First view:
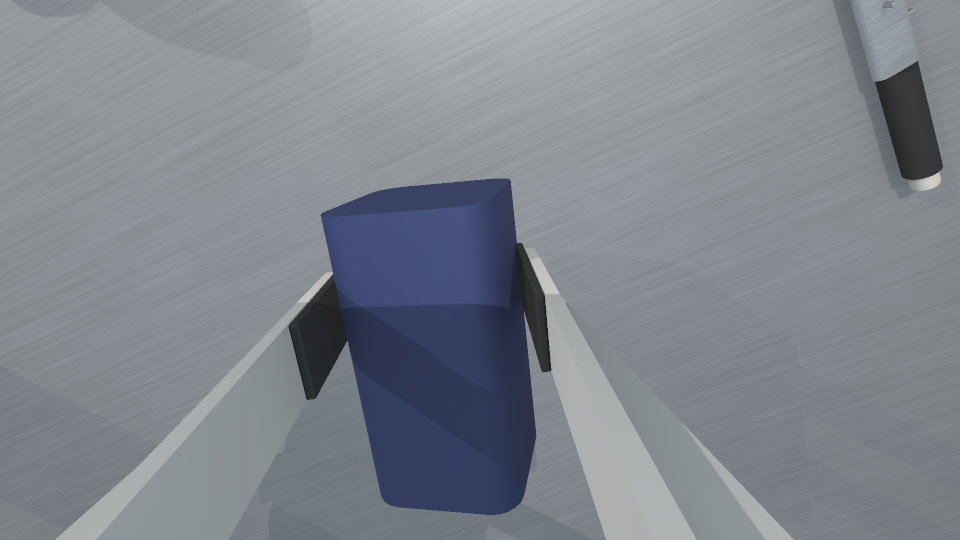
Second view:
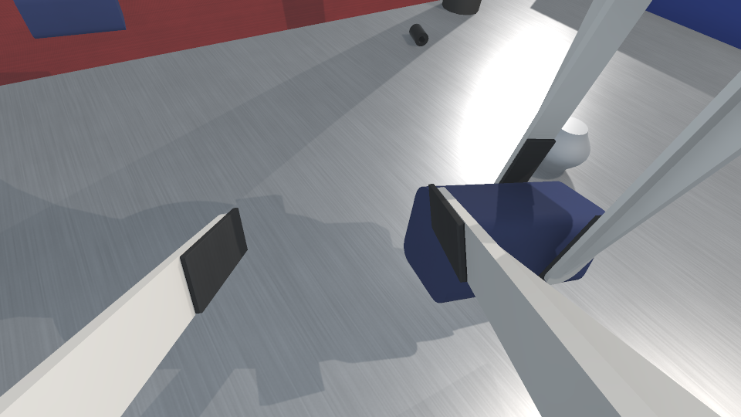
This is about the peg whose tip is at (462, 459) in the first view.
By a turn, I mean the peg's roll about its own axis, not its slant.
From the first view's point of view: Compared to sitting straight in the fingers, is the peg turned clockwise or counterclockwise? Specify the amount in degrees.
Clockwise, 15°

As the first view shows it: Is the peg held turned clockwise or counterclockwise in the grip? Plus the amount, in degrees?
Clockwise, 15°

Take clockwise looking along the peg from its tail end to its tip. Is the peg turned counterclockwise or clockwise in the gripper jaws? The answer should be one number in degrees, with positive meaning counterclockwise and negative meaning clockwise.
-15

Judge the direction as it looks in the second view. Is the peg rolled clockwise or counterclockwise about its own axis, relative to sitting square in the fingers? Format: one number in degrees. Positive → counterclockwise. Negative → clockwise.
+15

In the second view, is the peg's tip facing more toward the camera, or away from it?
Toward
